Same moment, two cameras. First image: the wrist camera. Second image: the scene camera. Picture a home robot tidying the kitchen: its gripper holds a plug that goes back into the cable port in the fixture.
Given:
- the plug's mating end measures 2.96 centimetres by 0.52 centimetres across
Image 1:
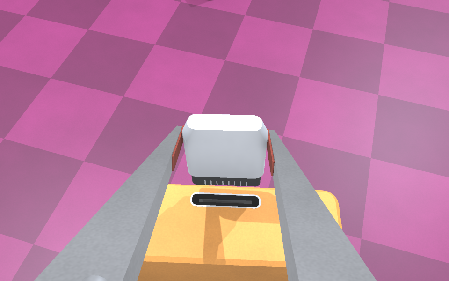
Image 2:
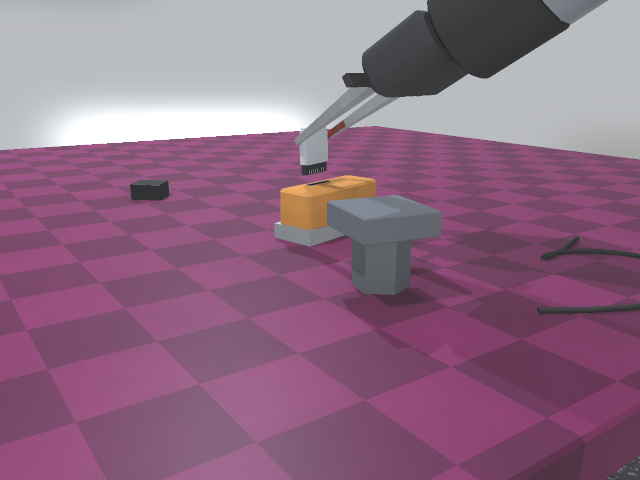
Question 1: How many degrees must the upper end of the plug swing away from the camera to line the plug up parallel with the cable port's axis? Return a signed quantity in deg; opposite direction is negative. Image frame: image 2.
2
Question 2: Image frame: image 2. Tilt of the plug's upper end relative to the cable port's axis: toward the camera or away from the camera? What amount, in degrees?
toward, 2°
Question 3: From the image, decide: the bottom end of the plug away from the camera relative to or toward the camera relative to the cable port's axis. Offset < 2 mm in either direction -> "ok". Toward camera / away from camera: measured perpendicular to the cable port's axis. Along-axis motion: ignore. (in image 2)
away
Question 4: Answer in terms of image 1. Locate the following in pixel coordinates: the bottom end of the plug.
(226, 180)
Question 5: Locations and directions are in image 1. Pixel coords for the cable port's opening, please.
(225, 200)
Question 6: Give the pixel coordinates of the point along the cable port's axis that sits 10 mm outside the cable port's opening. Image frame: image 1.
(226, 189)
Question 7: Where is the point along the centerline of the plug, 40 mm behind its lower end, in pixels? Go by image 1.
(224, 122)
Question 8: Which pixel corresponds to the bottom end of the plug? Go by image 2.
(314, 172)
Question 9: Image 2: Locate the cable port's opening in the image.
(318, 183)
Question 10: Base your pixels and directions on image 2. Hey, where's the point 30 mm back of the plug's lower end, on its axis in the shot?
(313, 138)
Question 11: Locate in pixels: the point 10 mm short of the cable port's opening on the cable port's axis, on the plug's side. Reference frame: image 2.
(318, 171)
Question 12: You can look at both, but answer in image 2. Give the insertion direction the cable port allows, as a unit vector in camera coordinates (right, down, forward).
[-0.01, 0.96, 0.29]
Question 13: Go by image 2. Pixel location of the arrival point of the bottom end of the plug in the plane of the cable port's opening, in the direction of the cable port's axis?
(314, 182)
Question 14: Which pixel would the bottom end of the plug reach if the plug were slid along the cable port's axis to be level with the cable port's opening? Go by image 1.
(225, 190)
